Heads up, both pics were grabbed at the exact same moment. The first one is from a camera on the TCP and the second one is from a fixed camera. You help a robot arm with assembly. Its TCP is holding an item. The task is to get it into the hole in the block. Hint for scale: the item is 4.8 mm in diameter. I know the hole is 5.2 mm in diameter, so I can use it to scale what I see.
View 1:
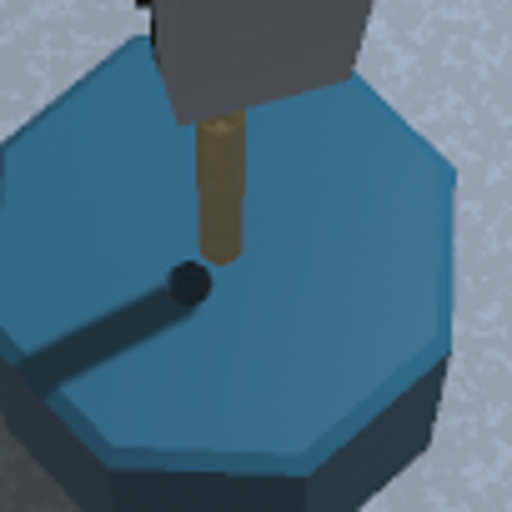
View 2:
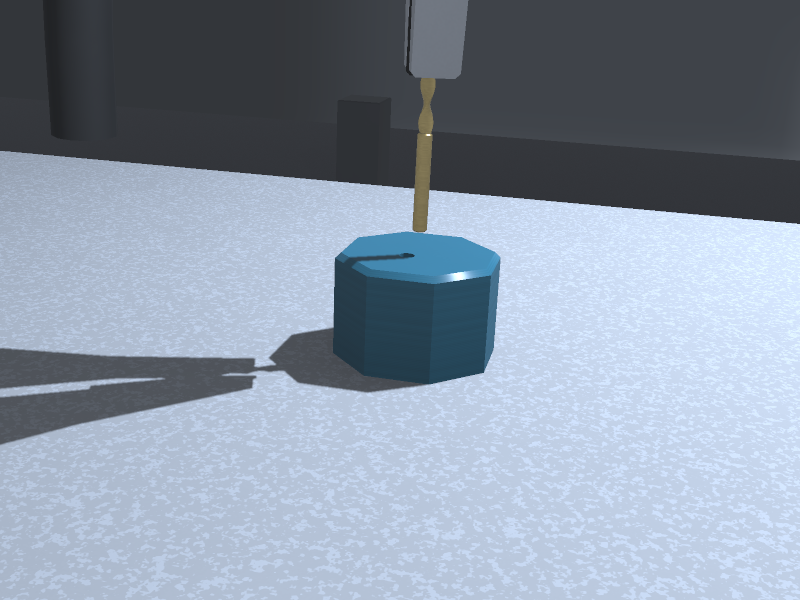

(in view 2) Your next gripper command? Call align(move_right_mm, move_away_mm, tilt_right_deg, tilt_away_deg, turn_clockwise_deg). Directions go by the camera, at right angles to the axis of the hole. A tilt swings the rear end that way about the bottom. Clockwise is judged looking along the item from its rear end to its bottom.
align(-3.8, -0.1, -1, 0, 0)
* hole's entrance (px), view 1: x=189, y=283
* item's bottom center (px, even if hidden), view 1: x=221, y=246
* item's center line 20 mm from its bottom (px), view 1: x=220, y=165
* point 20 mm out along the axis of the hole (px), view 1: x=184, y=209
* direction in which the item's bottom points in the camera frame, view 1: [0.00, 0.30, 0.95]
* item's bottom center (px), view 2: x=419, y=230
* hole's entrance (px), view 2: x=407, y=255
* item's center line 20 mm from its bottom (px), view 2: x=422, y=171
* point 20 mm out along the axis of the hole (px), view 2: x=409, y=196
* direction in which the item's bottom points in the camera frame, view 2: [-0.05, 0.94, 0.32]
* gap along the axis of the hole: 8.6 mm
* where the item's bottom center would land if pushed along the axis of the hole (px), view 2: x=418, y=255
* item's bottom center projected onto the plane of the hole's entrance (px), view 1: x=222, y=277
